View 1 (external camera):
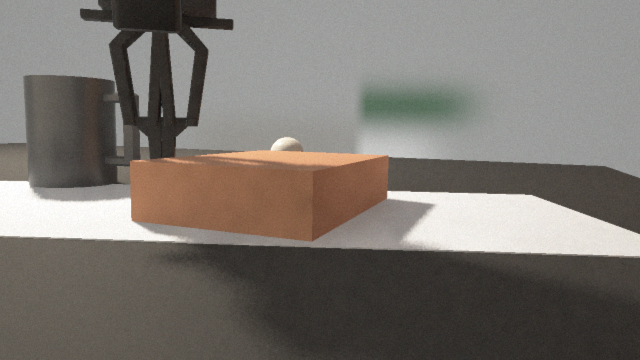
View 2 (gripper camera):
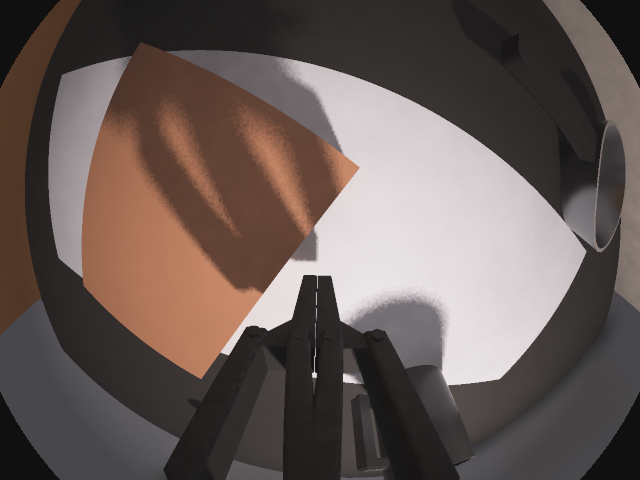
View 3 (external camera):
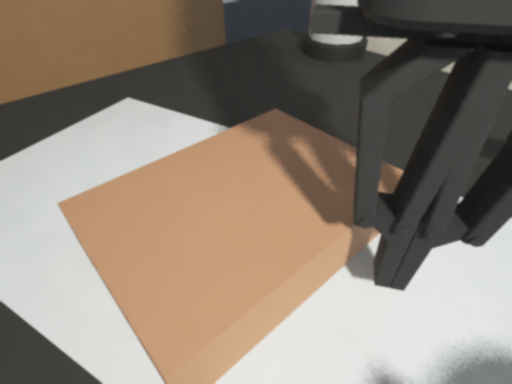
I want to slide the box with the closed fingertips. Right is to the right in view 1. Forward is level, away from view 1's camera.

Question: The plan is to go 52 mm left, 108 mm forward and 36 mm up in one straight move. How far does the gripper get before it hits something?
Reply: About 100 mm
